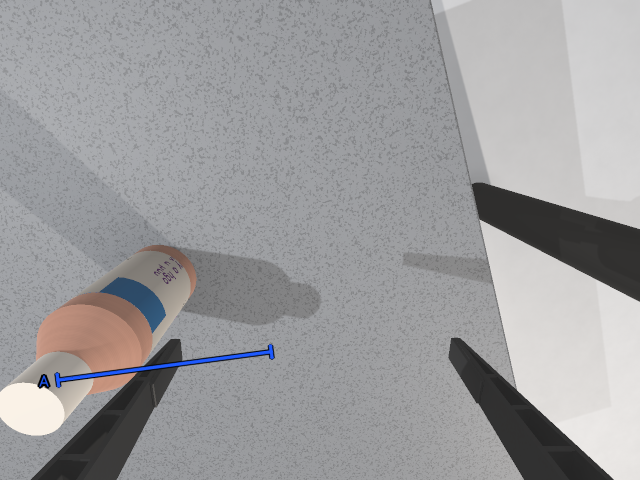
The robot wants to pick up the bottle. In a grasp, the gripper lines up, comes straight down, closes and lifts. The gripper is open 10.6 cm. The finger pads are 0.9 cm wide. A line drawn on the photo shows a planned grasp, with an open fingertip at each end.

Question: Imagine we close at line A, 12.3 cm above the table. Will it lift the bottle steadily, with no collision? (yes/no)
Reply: no
